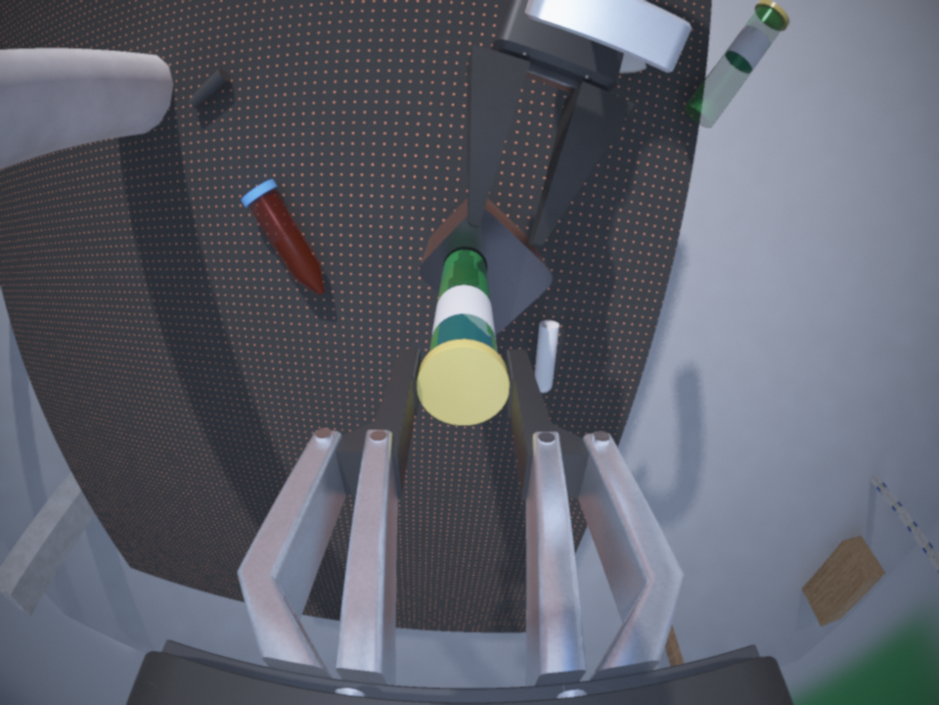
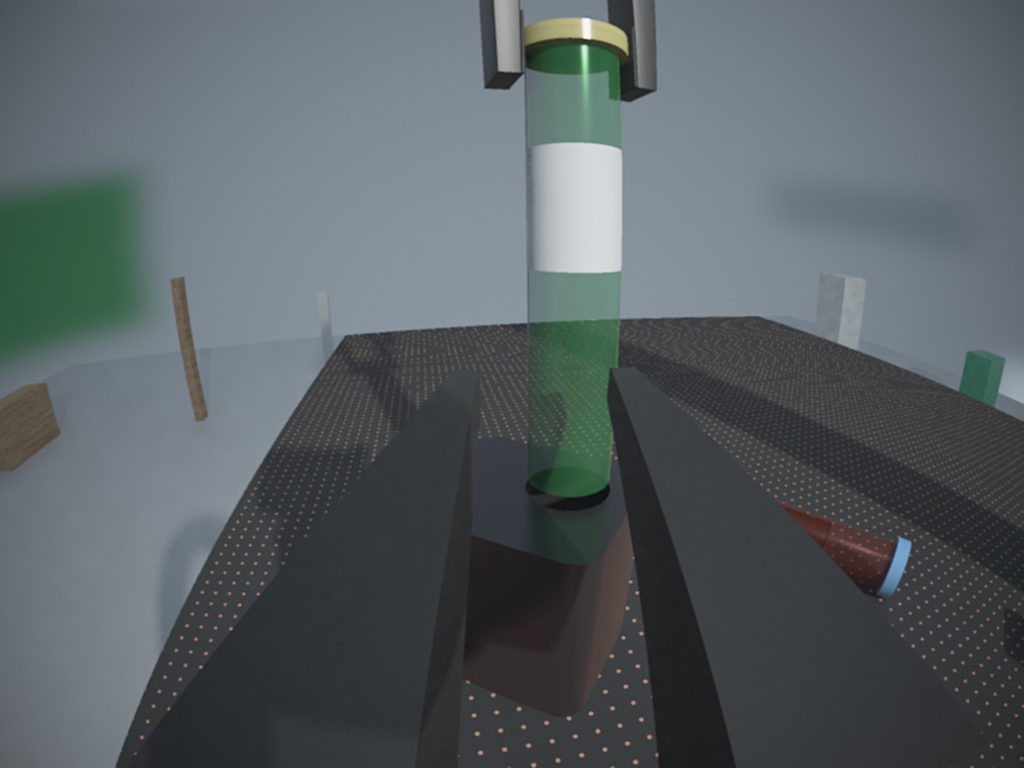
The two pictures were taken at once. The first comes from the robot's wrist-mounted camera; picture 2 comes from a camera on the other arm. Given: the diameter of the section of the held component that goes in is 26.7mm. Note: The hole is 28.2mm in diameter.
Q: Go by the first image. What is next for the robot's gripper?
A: It's lined up and straight, so guide it straight in.
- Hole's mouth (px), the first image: [465, 267]
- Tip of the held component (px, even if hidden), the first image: [464, 270]
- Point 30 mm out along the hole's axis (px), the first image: [465, 283]
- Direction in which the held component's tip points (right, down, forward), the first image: [-0.01, -0.47, 0.88]
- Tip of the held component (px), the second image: [568, 477]
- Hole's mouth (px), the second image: [567, 487]
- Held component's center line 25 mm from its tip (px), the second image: [571, 406]
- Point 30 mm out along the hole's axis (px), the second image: [570, 402]
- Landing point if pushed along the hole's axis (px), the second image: [568, 486]
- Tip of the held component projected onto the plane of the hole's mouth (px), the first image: [464, 268]
